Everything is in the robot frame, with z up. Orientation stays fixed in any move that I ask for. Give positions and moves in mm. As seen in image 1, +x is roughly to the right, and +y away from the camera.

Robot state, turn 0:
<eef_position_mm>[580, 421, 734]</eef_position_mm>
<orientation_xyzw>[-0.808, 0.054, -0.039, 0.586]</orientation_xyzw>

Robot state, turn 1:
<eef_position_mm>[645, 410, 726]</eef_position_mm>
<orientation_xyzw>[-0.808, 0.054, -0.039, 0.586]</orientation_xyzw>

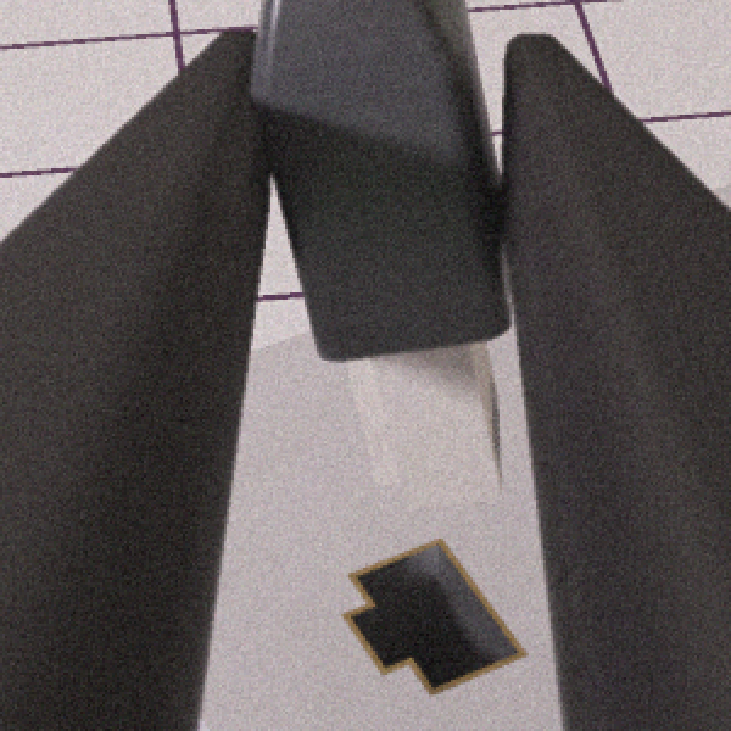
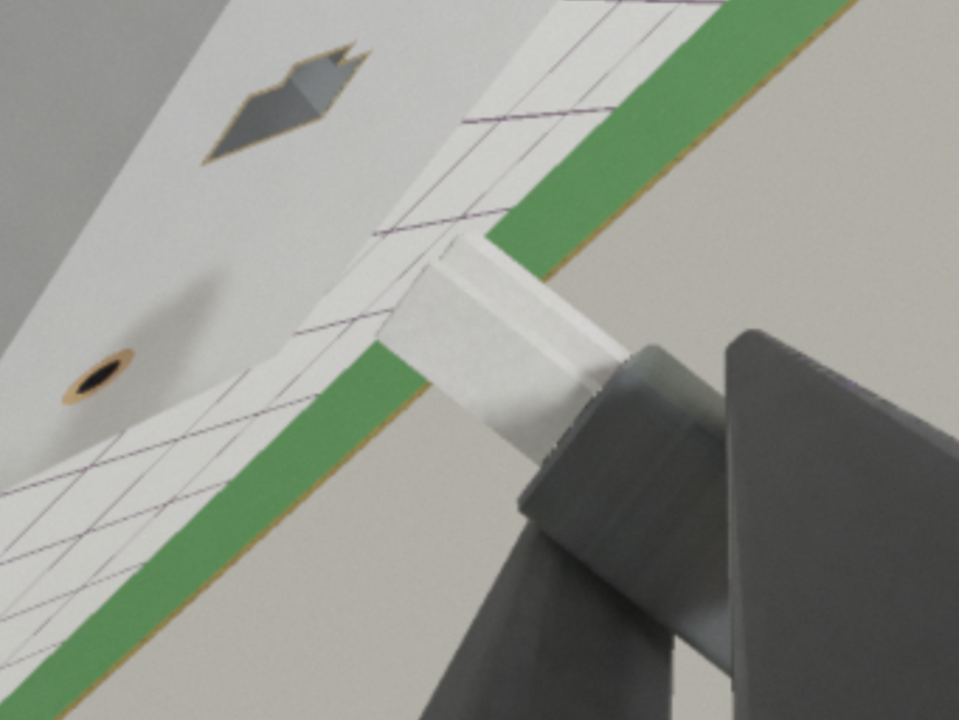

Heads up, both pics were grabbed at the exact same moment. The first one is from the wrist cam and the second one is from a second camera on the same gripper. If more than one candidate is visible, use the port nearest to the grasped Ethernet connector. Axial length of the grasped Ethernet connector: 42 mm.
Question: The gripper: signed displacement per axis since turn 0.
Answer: [65, -11, -8]
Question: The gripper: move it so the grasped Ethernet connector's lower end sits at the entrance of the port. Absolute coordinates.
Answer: [644, 410, 710]
